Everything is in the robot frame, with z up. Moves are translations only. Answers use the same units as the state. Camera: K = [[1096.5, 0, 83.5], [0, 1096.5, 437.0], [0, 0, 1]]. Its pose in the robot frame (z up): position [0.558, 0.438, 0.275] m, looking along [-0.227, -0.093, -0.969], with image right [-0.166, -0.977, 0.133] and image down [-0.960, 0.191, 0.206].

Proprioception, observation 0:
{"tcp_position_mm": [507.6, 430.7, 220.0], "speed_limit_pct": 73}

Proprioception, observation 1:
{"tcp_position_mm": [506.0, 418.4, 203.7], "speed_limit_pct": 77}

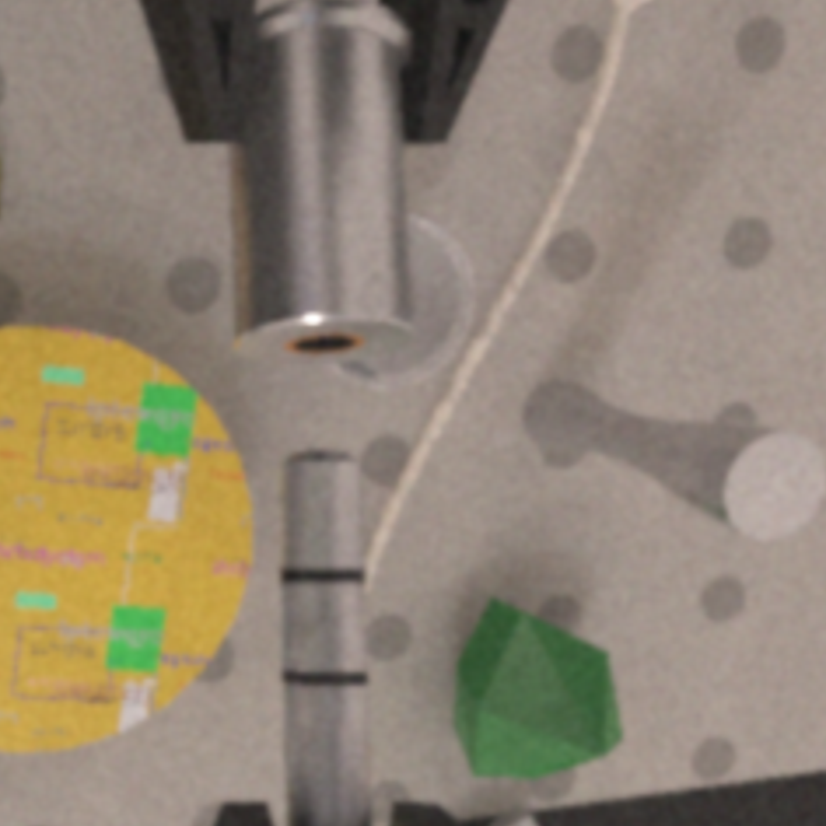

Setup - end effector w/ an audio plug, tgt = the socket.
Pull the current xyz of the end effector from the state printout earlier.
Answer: [506.0, 418.4, 203.7]
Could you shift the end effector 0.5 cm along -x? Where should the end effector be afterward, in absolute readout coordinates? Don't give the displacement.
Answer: [501.0, 418.4, 203.7]
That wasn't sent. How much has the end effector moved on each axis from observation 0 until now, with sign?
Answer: [-1.6, -12.3, -16.3]
